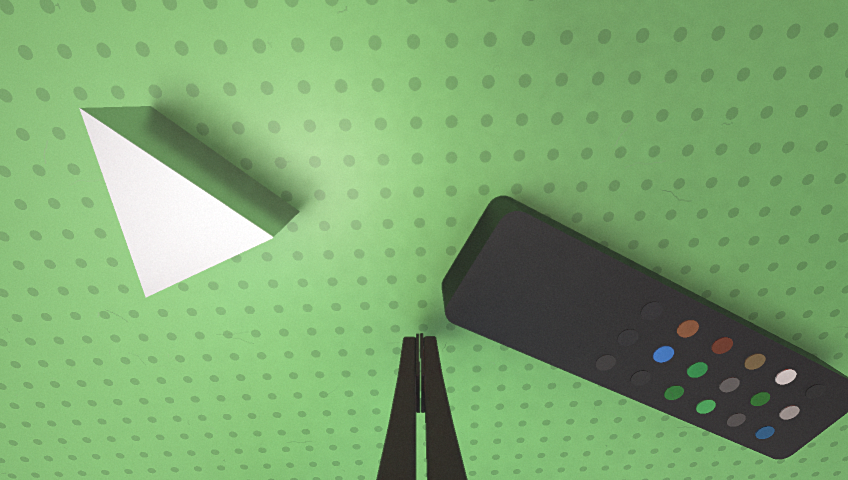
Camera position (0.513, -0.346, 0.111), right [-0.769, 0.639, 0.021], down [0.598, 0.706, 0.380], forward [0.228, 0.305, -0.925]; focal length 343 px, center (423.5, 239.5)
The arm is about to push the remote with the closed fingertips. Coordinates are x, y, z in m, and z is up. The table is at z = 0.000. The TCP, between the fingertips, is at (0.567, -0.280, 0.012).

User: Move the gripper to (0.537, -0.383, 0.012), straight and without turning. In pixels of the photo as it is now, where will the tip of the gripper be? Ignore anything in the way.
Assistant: (246, 41)

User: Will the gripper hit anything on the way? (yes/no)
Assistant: no
